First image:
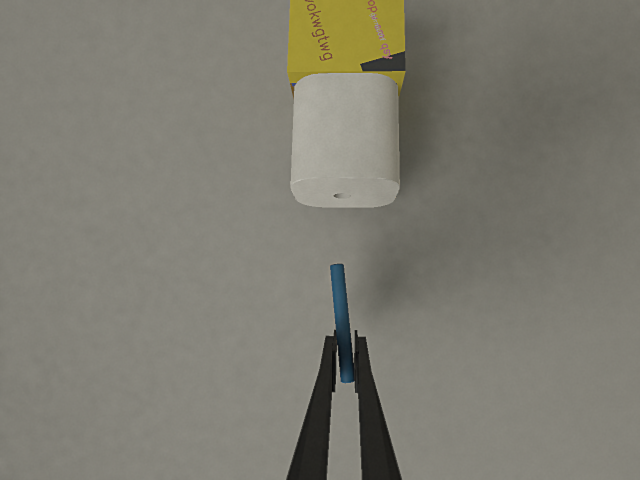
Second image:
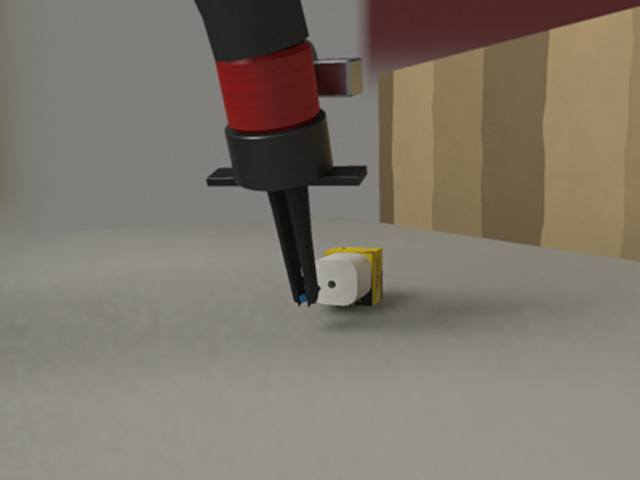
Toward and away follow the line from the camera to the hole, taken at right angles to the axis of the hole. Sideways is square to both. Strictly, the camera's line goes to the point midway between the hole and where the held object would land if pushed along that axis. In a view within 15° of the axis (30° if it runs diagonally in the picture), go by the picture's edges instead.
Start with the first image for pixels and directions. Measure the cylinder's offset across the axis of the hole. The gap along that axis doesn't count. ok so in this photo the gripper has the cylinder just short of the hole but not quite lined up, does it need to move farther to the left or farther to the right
farther to the right
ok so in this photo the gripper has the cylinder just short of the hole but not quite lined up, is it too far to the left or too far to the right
too far to the left
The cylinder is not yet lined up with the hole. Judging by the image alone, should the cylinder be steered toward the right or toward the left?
Toward the right
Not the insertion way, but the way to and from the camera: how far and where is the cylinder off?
1.7 mm too close to the camera
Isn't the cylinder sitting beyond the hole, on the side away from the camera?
No
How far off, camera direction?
1.7 mm too close to the camera.
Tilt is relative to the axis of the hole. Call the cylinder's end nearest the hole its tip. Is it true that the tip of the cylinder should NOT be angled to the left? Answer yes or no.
yes
